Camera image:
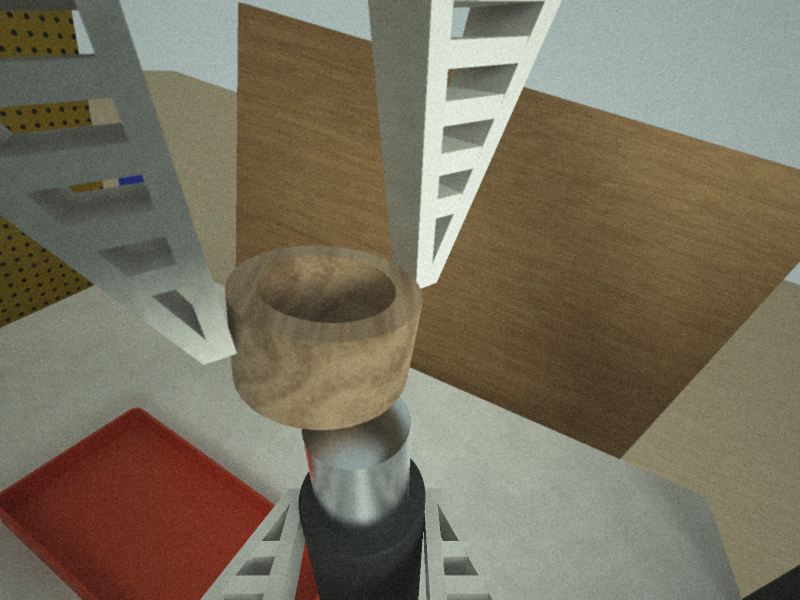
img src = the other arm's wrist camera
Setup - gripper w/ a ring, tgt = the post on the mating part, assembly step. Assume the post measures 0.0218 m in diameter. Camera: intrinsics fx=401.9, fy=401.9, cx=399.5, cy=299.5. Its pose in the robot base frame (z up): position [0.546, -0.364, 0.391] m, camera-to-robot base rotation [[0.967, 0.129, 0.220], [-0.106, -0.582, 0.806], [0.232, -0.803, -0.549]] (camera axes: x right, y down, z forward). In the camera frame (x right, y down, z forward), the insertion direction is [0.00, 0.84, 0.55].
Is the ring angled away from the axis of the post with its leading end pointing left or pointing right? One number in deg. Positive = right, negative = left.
-8

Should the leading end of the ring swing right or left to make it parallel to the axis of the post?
Right

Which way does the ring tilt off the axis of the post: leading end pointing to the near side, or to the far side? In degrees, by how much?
1° to the near side

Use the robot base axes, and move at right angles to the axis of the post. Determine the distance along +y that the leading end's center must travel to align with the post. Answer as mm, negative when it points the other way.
-4

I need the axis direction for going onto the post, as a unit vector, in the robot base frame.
[0.22, -0.04, -0.97]

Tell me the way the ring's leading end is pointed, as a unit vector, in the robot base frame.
[0.08, -0.08, -0.99]

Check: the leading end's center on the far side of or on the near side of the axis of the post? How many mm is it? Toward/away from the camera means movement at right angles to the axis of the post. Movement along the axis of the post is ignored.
5 mm to the far side

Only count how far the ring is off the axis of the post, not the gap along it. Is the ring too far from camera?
Yes

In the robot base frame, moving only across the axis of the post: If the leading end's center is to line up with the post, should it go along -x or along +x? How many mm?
5 mm +x
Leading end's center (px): (323, 364)
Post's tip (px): (356, 421)
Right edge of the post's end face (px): (409, 413)
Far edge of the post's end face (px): (351, 383)
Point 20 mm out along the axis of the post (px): (350, 343)
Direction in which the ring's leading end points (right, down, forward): [-0.14, 0.86, 0.50]
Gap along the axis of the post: 12 mm
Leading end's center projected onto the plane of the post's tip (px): (329, 407)
